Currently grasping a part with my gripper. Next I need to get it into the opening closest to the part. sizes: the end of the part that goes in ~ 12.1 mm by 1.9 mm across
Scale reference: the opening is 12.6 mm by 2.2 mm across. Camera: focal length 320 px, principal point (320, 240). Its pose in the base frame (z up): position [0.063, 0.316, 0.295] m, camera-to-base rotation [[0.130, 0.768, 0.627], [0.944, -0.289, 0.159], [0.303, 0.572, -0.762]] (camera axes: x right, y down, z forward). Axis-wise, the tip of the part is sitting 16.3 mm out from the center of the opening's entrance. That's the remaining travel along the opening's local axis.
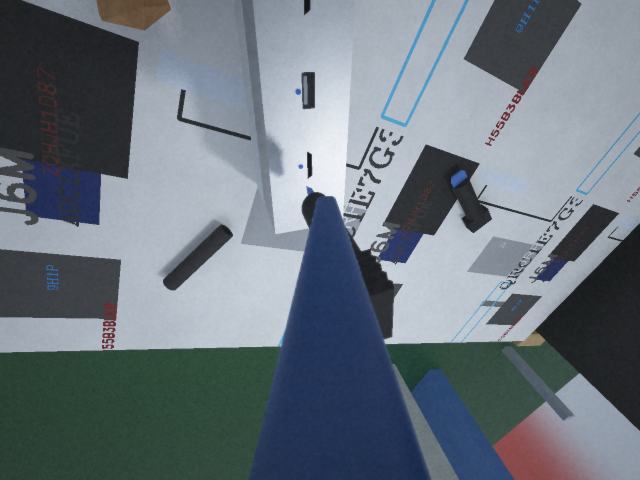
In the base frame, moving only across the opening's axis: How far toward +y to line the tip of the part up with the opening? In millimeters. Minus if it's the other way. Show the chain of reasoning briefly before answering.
Move to the right ≈ 4.8 mm, along [0.14, 0.99, 0.00]
Move toward the bottom of the picture ≈ -5.7 mm, along [0.99, -0.14, 0.00]
y: 4.8 × 0.99 + -5.7 × -0.14 = 5.6 mm
So: 5.6
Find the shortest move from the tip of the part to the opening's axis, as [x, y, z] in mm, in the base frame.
[-5.0, 5.5, 0.0]
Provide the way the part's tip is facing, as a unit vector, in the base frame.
[0.02, 0.03, -1.00]
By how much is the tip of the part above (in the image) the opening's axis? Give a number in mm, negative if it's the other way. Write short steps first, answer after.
Tip at (309, 197), opening at (309, 165)
Gap along the axis ≈ 16.3 mm
Pushed straight in, it lands at (299, 179)
Its miss has a component of 12.5 px toward the bottom of the picture
Scale that way ≈ 2.19 px/mm
Offset = 12.5 / 2.19 = 5.7 mm
So: -5.7
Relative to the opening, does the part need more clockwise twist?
Yes.
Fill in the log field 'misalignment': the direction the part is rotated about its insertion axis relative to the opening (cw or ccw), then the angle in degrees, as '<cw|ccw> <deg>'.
ccw 7
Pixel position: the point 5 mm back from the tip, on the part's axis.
(313, 203)
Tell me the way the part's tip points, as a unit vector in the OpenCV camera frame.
[-0.28, -0.56, 0.78]
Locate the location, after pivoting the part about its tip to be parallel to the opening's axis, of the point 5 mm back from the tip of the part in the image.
(313, 203)
